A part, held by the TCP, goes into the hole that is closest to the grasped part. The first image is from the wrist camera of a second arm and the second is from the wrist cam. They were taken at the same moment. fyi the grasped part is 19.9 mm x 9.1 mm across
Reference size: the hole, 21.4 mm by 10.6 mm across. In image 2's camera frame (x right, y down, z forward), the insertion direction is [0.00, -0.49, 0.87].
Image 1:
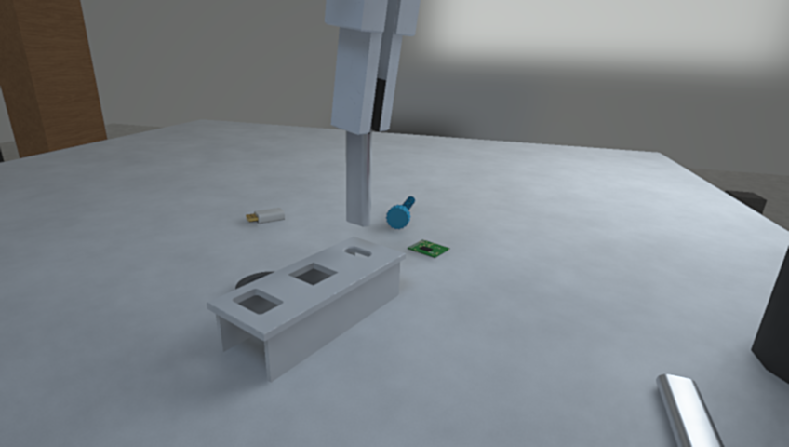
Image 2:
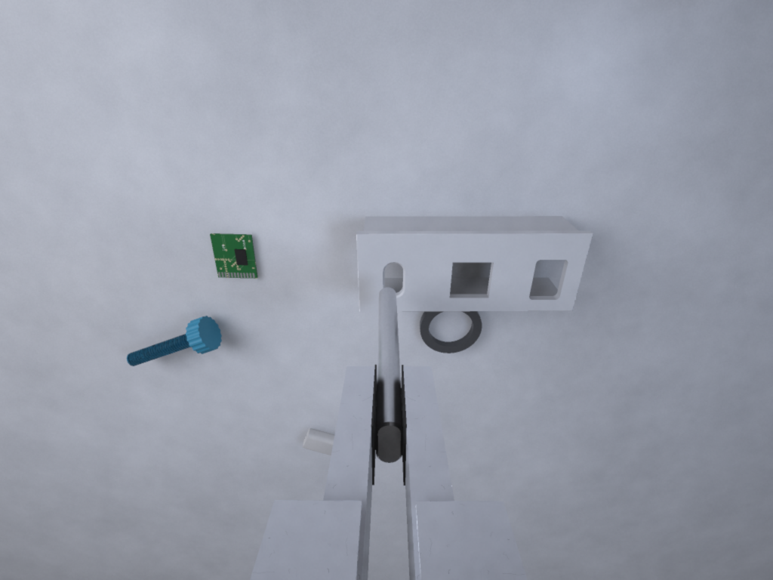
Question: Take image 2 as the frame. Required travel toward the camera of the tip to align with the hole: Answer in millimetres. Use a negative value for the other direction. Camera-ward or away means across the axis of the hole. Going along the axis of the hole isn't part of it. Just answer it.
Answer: 2.2
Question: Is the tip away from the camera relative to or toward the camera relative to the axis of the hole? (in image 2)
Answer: away
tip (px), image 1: (358, 223)
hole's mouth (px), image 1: (357, 251)
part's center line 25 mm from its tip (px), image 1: (358, 189)
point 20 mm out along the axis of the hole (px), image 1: (357, 225)
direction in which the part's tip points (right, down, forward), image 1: [-0.04, 0.93, 0.36]
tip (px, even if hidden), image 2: (387, 303)
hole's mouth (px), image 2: (393, 280)
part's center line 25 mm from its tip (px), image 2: (387, 330)
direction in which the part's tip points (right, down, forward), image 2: [0.00, -0.49, 0.87]
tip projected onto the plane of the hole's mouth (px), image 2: (387, 284)
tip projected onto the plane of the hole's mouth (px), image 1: (358, 249)
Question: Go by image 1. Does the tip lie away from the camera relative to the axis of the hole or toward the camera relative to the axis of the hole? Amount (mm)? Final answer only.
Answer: 4.4 mm away
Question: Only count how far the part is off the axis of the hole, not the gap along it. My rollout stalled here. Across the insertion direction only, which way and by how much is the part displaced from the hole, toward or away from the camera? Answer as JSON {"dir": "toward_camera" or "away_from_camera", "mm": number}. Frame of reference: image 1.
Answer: {"dir": "away_from_camera", "mm": 4.4}
